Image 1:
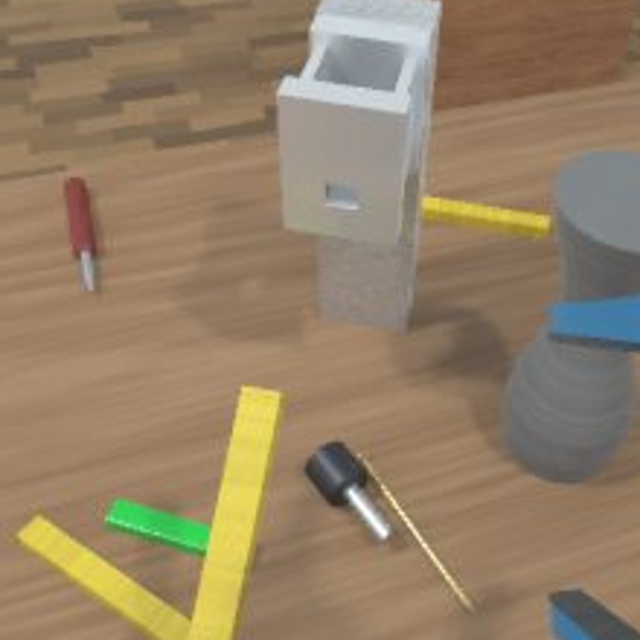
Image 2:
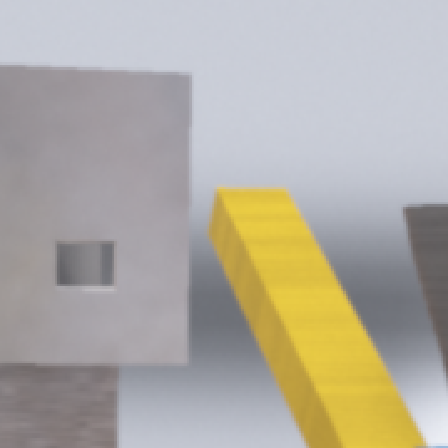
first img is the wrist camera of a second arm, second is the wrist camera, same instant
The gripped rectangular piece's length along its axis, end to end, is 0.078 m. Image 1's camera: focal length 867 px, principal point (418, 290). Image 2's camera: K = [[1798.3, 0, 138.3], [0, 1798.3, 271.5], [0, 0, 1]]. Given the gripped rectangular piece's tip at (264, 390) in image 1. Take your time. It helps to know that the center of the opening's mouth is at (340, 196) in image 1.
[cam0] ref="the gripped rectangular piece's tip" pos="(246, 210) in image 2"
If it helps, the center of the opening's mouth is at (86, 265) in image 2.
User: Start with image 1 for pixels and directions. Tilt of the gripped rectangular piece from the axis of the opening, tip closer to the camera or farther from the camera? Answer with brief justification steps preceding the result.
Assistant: If it were straight, the gripped rectangular piece would be seen about 55° from end-on
It's seen about 87° from end-on
Its tail end leans 87 - 55 = 32° farther from the camera, so its tip points closer to the camera
Final answer: Closer
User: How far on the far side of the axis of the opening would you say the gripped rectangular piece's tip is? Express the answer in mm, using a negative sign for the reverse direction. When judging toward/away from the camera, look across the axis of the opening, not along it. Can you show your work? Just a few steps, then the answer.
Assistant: Image 1: tip at (264, 390), opening at (340, 196)
Image 2: tip at (246, 210), opening at (86, 265)
Let g be the gap along the axis, d the offset away from image 1's camera, and s the offset to the right in image 1
s ≈ -1.3 mm
In image 1 it looks 40.8 mm out along the axis: 0.66 g + 0.75 d = 40.8
In image 2 it looks -5.5 mm across the axis (down is positive): 0.96 d + 0.29 s = -5.5
Solving: g = 67.9 mm, d = -5.3 mm
Final answer: -5.3
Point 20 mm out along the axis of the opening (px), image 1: (322, 248)
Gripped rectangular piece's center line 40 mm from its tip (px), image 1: (220, 600)
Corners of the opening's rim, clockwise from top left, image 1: (324, 184), (357, 189), (356, 208), (325, 203)
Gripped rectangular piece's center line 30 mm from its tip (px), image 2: (333, 381)
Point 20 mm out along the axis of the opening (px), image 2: (124, 264)
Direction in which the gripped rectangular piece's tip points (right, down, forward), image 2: [-0.22, -0.55, 0.80]
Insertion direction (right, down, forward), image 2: [-0.27, 0.00, 0.96]
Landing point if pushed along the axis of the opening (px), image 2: (88, 226)
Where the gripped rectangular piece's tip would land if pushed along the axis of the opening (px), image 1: (341, 180)
